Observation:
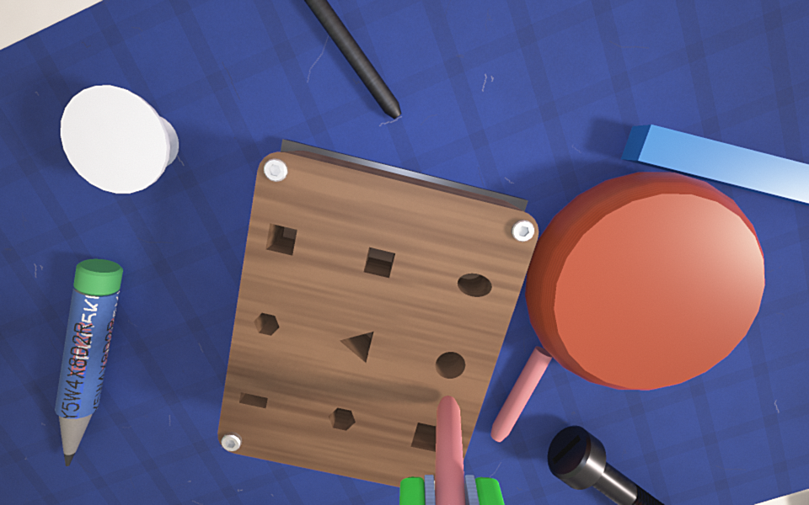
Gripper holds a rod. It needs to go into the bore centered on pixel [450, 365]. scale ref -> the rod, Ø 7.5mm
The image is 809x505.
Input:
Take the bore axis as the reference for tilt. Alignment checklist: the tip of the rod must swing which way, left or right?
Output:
left
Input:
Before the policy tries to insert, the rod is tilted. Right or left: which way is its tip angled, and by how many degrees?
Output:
Right, 5 degrees
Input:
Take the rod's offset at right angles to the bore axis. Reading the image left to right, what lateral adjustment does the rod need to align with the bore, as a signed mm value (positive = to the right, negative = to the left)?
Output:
+3 mm
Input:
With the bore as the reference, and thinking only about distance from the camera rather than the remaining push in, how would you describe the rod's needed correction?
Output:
Closer to the camera
